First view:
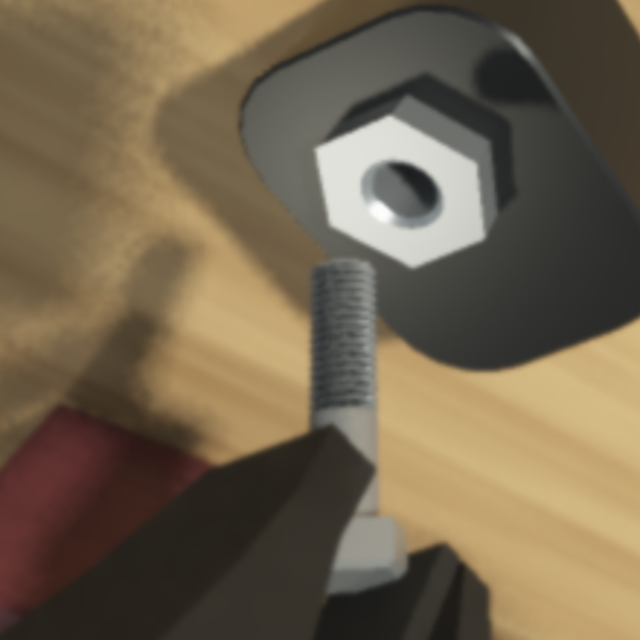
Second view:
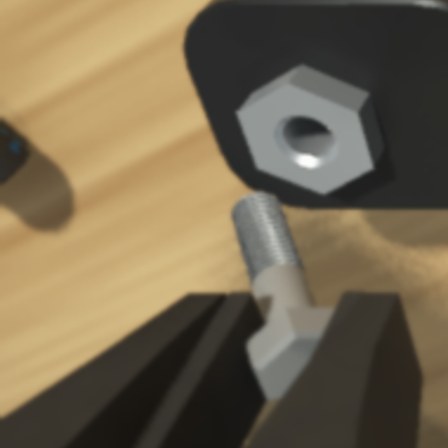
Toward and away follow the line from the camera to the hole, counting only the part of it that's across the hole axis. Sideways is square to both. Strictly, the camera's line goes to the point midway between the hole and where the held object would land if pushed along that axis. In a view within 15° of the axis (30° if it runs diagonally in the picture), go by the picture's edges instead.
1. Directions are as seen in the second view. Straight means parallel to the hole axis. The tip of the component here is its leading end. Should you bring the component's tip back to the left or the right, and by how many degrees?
The right, 26°
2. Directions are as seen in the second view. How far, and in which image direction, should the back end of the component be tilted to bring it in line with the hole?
26° to the left
